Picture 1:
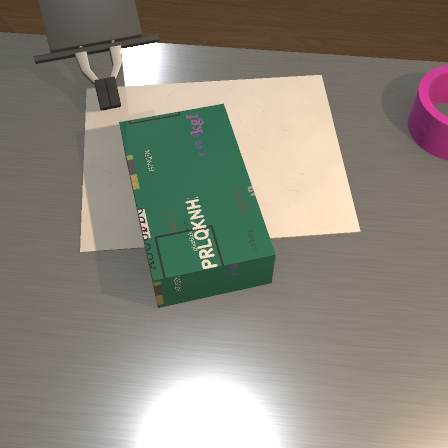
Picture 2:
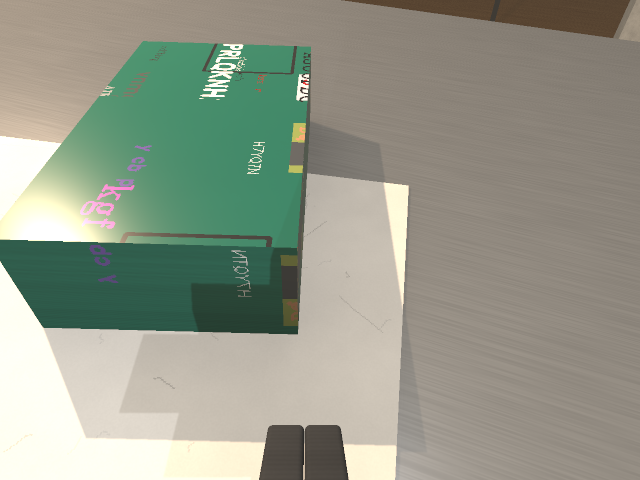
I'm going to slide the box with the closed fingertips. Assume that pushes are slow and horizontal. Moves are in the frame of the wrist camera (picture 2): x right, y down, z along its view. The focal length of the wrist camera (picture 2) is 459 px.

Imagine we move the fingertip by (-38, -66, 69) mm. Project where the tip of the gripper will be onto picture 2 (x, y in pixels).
(226, 247)

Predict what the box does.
It slides along with almost no turn.
